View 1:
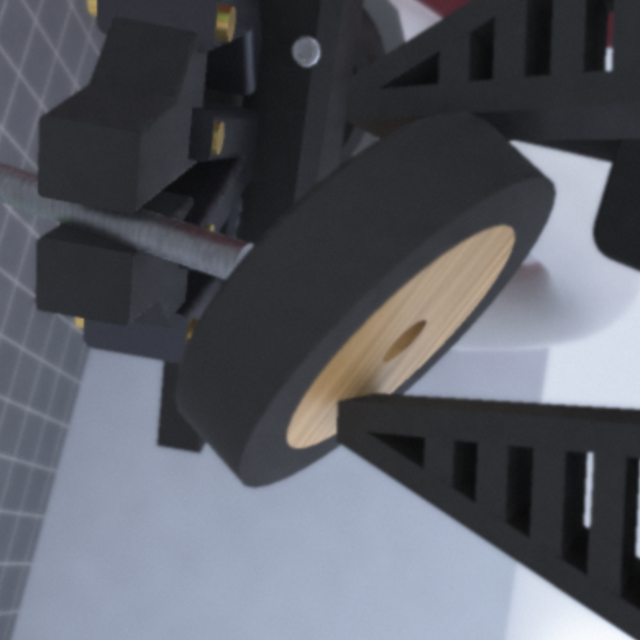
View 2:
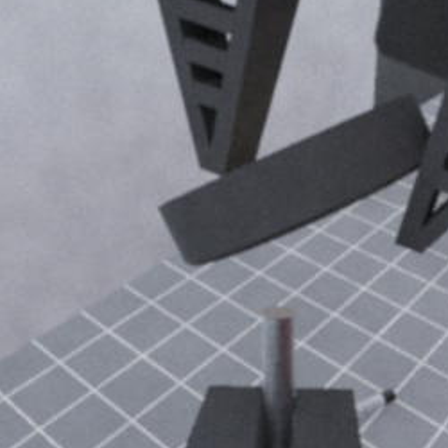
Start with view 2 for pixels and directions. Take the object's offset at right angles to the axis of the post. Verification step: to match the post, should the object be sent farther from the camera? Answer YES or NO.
NO

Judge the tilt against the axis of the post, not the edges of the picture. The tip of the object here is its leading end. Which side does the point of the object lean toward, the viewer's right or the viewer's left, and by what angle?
The viewer's right, 24.7°

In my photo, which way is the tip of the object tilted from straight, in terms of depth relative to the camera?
Toward the camera

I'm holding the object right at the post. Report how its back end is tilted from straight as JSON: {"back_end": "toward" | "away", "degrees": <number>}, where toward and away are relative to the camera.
{"back_end": "away", "degrees": 9.6}

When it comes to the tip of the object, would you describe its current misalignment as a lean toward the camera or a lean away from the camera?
Toward

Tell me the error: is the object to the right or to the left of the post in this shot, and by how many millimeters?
To the right, 5.2 millimeters
